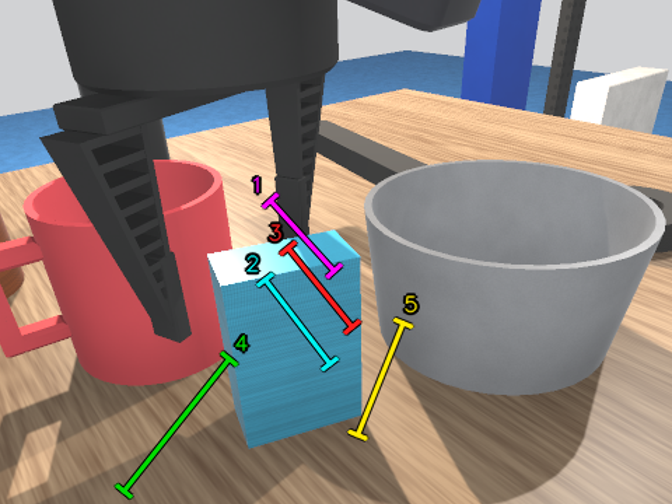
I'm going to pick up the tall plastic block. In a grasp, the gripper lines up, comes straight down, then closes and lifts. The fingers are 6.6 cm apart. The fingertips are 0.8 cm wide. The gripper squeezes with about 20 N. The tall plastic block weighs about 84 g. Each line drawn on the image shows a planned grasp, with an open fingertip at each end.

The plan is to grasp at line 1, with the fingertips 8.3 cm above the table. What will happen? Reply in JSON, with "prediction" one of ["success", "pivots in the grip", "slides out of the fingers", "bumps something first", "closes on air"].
{"prediction": "closes on air"}
